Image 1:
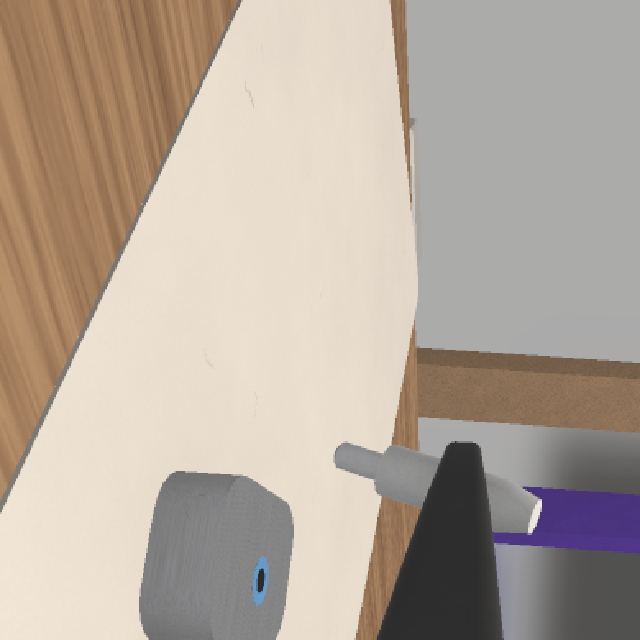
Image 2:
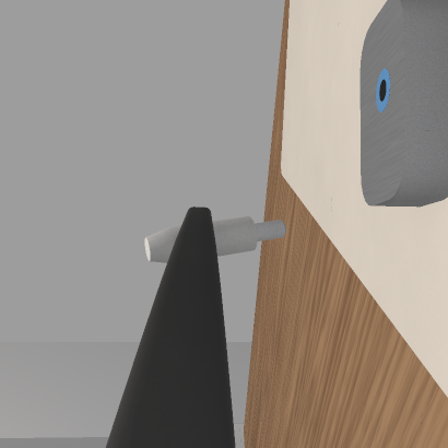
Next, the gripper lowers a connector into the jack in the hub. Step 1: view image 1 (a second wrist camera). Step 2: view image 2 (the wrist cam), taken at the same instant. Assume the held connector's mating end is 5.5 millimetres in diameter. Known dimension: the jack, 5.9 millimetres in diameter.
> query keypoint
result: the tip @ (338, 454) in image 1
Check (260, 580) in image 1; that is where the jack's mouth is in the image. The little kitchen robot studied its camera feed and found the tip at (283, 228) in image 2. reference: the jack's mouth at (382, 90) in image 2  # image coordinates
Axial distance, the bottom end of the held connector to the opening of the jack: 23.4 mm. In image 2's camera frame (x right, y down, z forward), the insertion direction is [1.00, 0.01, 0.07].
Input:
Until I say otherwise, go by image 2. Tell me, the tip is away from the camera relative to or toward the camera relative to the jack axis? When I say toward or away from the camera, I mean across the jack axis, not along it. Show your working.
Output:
Image 2: tip at (283, 228), jack at (382, 90)
Image 1: tip at (338, 454), jack at (260, 580)
Let g be the gap along the axis, d the offset away from image 2's camera, and s the offset downward in image 2
s ≈ 39.9 mm
In image 2 it looks 25.6 mm out along the axis: 0.95 g + 0.3 d - 0.04 s = 25.6
In image 1 it looks -26.1 mm across the axis (down is positive): -0.97 d - 0.26 s = -26.1
Solving: g = 23.5 mm, d = 16.2 mm
Answer: Away
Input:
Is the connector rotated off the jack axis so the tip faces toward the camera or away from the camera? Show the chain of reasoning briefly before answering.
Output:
If it were straight, the connector would be seen about 82° from end-on
It's seen about 66° from end-on
Its tail end leans 82 - 66 = 16° toward the camera, so its tip points away from the camera
Answer: Away
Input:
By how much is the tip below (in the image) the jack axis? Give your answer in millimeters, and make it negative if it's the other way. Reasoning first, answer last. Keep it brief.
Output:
Tip at (283, 228), jack at (382, 90)
Gap along the axis ≈ 23.4 mm
Pushed straight in, it lands at (358, 229)
Its miss has a component of 138.8 px down in the image
Scale that way ≈ 3.48 px/mm
Offset = 138.8 / 3.48 = 39.9 mm
Answer: 39.9
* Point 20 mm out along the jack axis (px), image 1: (344, 586)
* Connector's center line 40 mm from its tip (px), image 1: (524, 513)
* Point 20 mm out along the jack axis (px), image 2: (309, 88)
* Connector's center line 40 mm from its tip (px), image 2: (155, 248)
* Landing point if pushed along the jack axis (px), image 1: (222, 446)
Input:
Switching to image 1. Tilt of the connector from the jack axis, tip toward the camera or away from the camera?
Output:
Away
